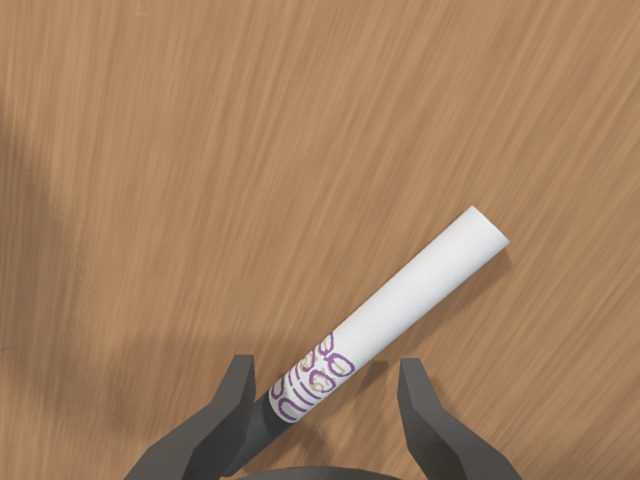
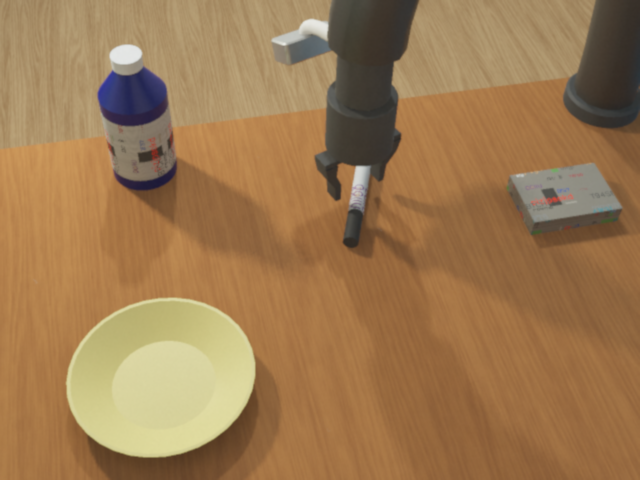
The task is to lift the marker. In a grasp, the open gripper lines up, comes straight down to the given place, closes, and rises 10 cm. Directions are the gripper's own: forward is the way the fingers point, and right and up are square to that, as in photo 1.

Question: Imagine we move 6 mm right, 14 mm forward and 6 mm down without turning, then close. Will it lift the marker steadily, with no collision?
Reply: Yes

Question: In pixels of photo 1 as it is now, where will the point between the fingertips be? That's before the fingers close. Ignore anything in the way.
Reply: [341, 362]

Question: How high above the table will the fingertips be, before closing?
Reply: 7 mm

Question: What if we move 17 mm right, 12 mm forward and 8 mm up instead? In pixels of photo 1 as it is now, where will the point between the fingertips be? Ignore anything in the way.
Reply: [375, 335]

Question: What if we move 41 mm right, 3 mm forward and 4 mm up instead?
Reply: [448, 363]

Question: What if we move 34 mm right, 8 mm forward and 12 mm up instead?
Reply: [425, 334]

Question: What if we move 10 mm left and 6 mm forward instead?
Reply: [299, 364]
